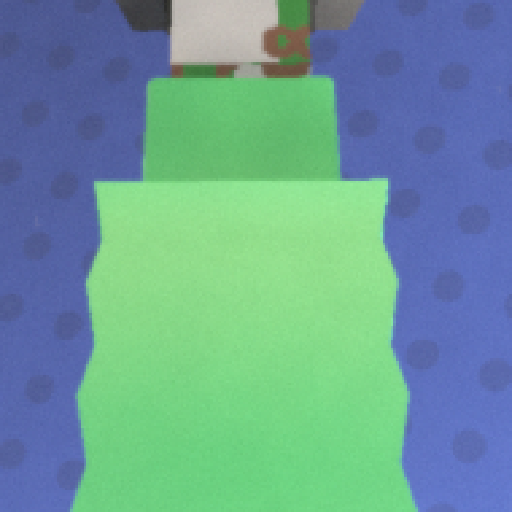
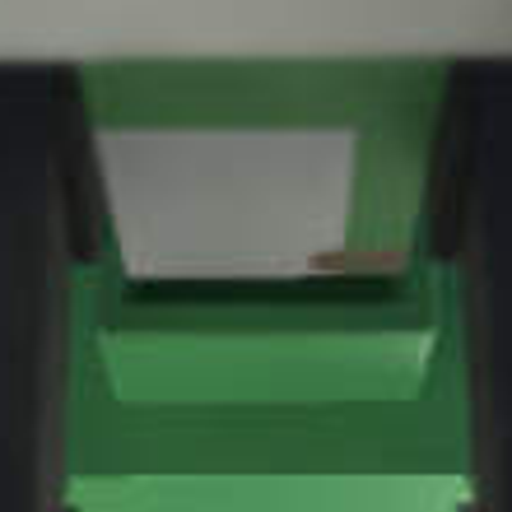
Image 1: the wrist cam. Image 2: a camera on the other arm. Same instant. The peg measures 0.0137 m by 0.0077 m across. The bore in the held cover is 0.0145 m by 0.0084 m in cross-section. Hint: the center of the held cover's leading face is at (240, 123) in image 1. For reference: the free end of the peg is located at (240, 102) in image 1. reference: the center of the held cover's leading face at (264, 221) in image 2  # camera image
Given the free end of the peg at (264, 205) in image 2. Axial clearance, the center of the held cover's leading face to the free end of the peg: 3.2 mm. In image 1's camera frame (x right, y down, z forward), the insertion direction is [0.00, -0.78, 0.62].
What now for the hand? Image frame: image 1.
It's lined up and straight, so push it straight on.
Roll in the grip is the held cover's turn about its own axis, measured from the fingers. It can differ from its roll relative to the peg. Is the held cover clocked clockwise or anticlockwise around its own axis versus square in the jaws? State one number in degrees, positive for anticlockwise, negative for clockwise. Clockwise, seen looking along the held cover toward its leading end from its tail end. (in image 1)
0
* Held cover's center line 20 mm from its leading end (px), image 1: (241, 273)
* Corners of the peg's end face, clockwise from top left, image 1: (184, 82), (297, 82), (296, 121), (185, 122)
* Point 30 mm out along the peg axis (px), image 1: (242, 331)
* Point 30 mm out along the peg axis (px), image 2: (266, 324)
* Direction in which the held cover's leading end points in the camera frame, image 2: [-0.02, -0.45, -0.89]
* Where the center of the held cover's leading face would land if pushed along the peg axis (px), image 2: (264, 206)
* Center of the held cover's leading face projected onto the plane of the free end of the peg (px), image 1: (240, 101)
